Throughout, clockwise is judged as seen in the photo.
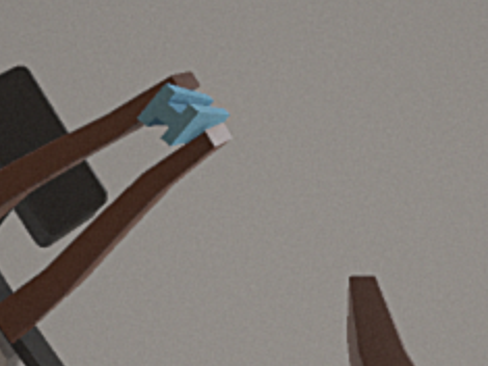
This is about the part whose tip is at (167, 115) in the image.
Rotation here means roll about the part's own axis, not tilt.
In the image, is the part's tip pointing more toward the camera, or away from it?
Toward
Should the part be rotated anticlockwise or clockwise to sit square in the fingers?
Clockwise
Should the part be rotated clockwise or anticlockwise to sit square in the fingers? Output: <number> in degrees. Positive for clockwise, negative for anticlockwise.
17
